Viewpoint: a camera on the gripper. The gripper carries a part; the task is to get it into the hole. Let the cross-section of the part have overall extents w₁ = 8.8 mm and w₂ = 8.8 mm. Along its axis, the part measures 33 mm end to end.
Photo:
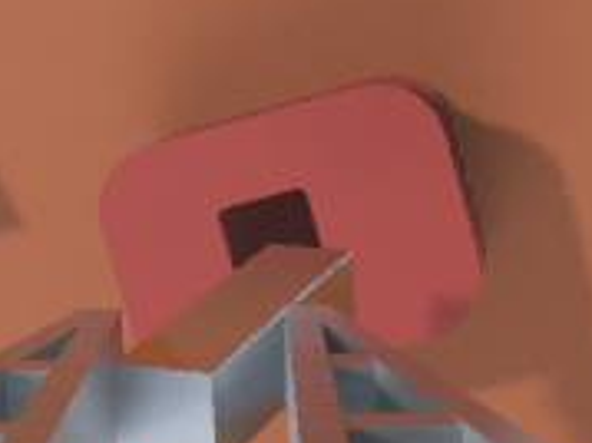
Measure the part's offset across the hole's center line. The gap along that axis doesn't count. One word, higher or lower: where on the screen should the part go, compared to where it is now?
higher

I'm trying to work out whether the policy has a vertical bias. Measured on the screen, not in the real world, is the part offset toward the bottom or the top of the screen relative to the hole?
Bottom

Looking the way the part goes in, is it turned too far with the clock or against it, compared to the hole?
With it

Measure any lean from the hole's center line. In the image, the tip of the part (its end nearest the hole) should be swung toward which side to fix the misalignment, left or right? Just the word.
left

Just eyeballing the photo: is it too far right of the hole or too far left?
It's too far right.

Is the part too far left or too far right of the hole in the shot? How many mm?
Right, 7 mm

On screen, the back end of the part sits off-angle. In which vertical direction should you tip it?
Up

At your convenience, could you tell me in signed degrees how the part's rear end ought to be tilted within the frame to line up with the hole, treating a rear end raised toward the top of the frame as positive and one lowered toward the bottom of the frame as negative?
+8.7°

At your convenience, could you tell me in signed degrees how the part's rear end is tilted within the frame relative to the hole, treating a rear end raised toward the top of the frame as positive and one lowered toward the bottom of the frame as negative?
-8.7°
